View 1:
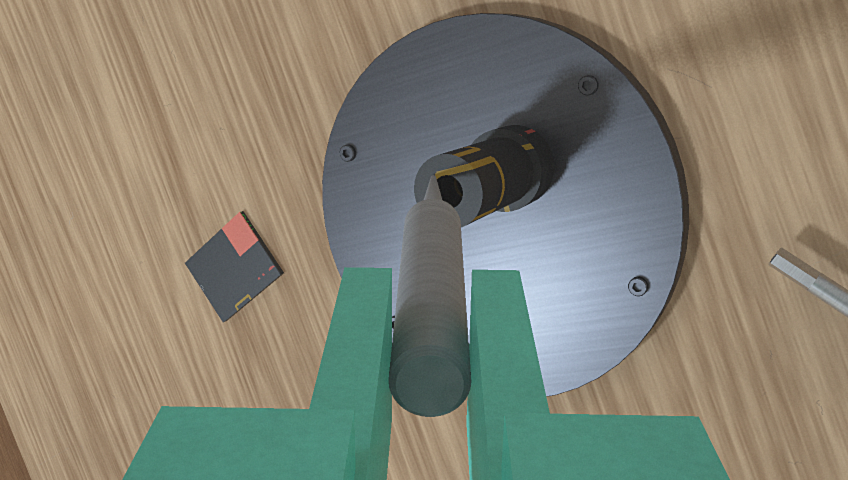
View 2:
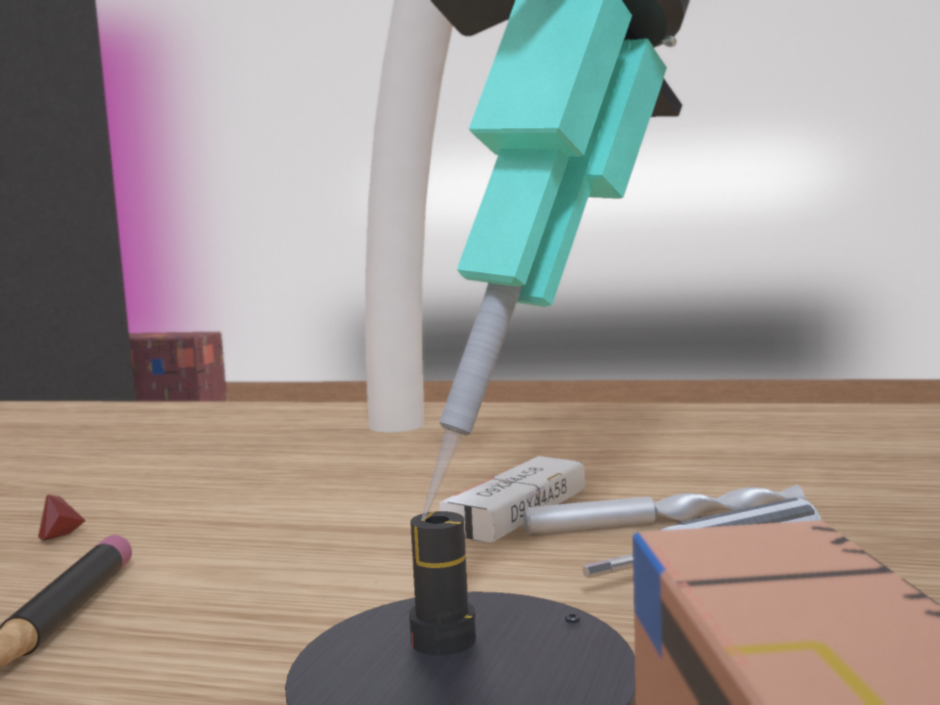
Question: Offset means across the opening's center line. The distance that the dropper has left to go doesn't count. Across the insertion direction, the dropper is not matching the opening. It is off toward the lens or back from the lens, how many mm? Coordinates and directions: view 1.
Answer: Back from the lens, 1.9 mm.
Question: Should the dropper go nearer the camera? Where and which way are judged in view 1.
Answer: Yes
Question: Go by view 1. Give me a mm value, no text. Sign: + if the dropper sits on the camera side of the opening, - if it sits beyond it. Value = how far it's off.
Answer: -1.9
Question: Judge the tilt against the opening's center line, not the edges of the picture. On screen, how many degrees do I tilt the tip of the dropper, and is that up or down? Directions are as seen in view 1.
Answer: 17°, down
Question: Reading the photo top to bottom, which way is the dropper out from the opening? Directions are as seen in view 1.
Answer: Toward the top
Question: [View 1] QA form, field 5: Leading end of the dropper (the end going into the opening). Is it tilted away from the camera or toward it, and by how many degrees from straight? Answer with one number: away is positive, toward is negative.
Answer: 23°
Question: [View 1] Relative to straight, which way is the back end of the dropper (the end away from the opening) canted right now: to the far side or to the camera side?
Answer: Camera side
